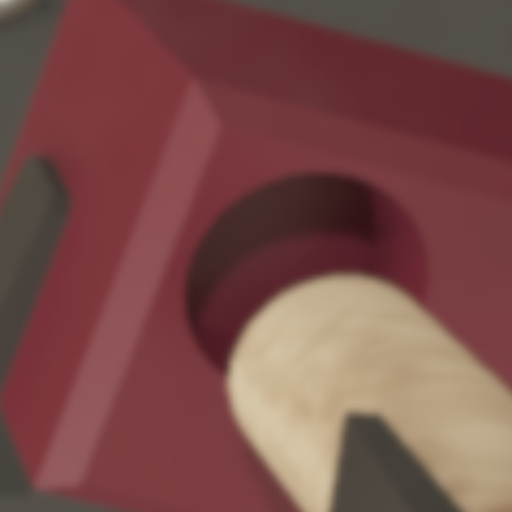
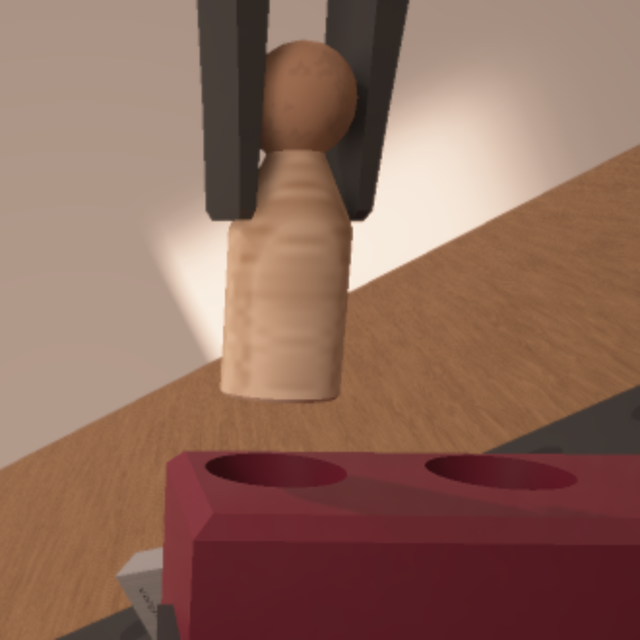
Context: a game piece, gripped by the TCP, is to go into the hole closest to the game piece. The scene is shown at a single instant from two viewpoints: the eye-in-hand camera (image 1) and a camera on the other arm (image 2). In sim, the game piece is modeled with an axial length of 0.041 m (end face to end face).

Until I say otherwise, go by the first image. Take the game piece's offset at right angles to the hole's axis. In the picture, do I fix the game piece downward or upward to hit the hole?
Fix it upward in the picture.
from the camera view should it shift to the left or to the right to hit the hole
to the right
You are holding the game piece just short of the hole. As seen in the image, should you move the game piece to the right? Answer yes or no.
Yes
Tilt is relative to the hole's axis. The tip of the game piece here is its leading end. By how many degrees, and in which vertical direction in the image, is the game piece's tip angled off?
1.8° down
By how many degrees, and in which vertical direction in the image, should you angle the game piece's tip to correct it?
1.8° up
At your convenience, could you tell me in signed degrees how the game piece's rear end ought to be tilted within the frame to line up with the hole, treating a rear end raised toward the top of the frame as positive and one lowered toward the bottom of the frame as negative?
-1.8°
